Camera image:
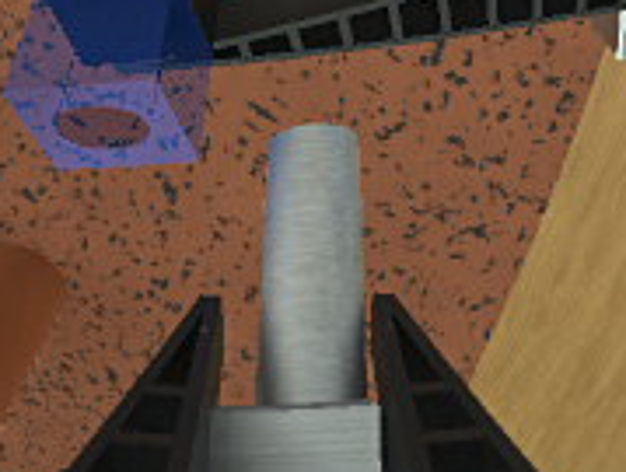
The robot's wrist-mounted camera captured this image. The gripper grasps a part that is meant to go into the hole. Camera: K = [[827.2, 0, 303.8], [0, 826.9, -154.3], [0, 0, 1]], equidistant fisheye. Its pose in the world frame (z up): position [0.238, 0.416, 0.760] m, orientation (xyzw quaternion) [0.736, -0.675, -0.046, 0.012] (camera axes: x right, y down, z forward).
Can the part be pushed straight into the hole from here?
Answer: Not yet. Shift the part 30 mm left and 5 mm farther from the camera. Then push it straight in.

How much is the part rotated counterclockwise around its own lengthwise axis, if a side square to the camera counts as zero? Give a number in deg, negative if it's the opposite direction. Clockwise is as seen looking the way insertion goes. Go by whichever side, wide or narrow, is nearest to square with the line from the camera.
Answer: 13

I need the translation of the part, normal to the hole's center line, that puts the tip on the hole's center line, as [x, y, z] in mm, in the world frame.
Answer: [-2.6, 29.9, 1.0]

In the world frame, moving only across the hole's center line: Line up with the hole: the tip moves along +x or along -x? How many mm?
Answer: -x, 3 mm
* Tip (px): (313, 142)
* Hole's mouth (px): (101, 128)
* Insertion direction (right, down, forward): [0.01, -0.56, 0.83]
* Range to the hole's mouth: 12.1 cm
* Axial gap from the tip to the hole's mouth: 1 mm
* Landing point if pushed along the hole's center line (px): (313, 135)
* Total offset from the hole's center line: 30 mm
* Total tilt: 0 deg
